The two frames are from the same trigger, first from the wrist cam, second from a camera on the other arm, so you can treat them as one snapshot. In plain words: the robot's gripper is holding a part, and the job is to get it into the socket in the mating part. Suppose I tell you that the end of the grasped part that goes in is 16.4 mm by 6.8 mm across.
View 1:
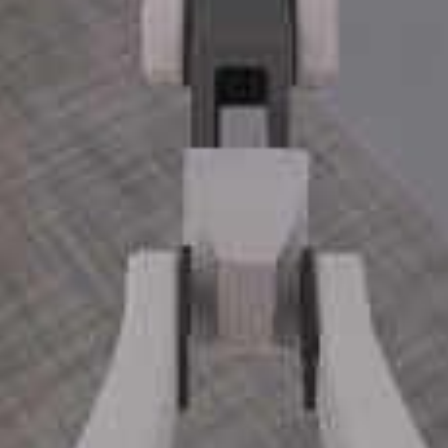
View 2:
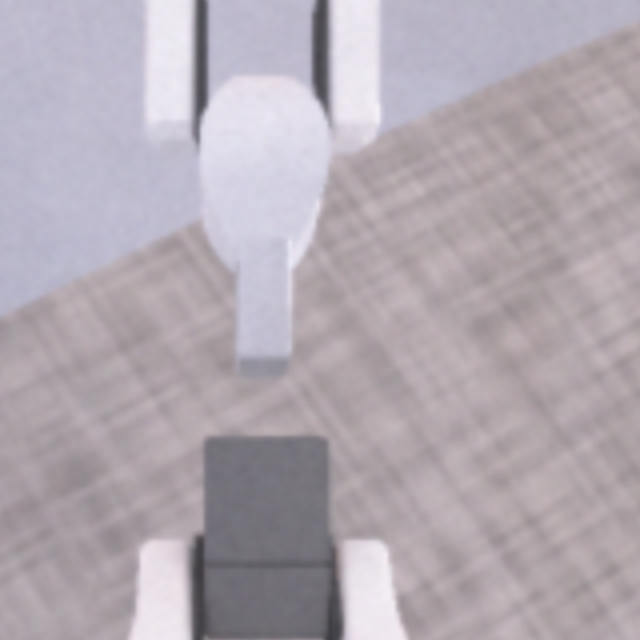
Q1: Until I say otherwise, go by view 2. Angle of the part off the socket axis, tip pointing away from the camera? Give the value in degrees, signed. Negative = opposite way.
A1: 0
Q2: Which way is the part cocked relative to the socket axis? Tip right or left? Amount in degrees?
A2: 0°
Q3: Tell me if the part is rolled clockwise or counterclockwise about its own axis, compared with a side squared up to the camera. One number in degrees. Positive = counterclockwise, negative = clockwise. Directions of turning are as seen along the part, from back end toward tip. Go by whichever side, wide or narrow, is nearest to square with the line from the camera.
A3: 2
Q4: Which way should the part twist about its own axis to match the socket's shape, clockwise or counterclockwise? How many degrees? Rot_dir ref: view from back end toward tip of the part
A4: 0°
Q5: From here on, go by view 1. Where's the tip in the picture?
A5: (242, 151)
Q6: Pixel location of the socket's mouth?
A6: (240, 116)
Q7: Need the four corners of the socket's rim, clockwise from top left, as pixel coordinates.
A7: (218, 69), (264, 69), (261, 161), (217, 161)
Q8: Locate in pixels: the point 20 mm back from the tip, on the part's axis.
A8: (244, 225)
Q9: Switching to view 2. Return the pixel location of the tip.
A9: (262, 367)
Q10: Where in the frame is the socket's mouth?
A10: (263, 447)
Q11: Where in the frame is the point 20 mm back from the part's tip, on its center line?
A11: (262, 221)
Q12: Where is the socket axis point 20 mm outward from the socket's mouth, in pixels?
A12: (263, 298)
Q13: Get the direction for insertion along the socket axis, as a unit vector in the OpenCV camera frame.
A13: [0.00, 1.00, -0.03]
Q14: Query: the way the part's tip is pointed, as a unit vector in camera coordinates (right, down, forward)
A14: [0.00, 1.00, -0.03]
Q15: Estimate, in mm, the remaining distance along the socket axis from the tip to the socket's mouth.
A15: 10.6 mm
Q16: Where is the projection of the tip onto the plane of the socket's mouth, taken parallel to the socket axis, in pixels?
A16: (263, 447)
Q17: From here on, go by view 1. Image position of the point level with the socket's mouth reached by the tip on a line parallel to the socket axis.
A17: (241, 116)
